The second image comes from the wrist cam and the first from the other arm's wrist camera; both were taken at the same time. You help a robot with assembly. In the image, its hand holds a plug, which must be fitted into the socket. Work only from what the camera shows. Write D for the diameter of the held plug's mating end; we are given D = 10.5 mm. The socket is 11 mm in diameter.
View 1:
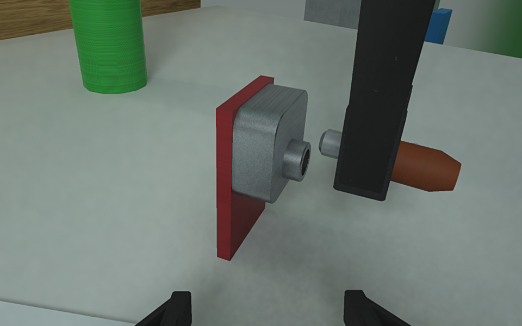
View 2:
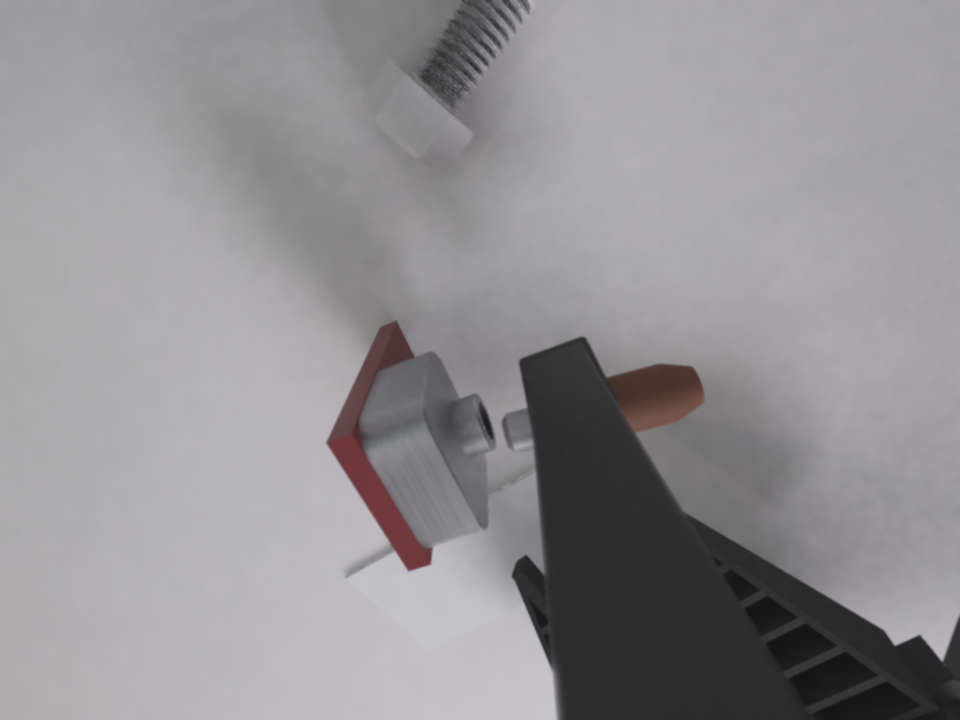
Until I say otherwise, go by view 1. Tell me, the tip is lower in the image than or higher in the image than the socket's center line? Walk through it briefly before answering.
Tip at (322, 140), socket at (305, 162)
Gap along the axis ≈ 5.3 mm
Pushed straight in, it lands at (308, 138)
Its miss has a component of 24.5 px up in the image
Scale that way ≈ 2.53 px/mm
Offset = 24.5 / 2.53 = 9.7 mm
Answer: higher
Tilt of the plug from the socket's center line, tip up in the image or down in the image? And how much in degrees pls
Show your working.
Tip at (322, 140)
30 mm back along its center line: (401, 162)
If it were straight, that would be at (402, 158)
The difference has a component of 4.3 px down in the image
At about 2.79 px/mm, that's 4.3 / 2.79 = 1.5 mm
Its rear end leans asin(1.5 / 30) = 3° that way, so its tip points up in the image
Answer: up, 3°
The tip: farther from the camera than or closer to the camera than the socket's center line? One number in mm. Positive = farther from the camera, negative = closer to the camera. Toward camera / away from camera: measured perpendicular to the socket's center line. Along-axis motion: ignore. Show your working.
View 1: tip at (322, 140), socket at (305, 162)
View 2: tip at (505, 434), socket at (486, 421)
Let g be the gap along the axis, d the offset away from view 1's camera, and s the offset downward in view 1
s ≈ -9.7 mm
In view 1 it looks 4.3 mm out along the axis: 0.98 g + 0.19 d + 0.01 s = 4.3
In view 2 it looks 4.9 mm across the axis (down is positive): -1.0 d - 0.03 s = 4.9
Solving: g = 5.4 mm, d = -4.6 mm
Answer: -4.6
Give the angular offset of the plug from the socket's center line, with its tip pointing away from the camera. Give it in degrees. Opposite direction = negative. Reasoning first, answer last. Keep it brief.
If it were straight, the plug would be seen about 81° from end-on
It's seen about 76° from end-on
Its rear end leans 81 - 76 = 5° closer to the camera, so its tip points farther from the camera
Answer: 5
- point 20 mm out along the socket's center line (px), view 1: (355, 174)
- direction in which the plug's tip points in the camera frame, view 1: [-0.89, -0.28, 0.37]
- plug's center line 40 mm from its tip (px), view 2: (662, 393)
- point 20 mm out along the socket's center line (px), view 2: (555, 396)
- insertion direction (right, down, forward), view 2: [-0.93, 0.34, 0.15]
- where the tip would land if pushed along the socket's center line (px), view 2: (486, 441)
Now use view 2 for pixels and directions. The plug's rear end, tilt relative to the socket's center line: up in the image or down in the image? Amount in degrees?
down, 4°
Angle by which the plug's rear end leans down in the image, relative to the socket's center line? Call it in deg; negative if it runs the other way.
4
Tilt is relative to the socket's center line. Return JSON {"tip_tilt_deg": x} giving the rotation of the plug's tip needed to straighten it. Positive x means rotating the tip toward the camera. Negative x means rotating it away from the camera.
{"tip_tilt_deg": -3}
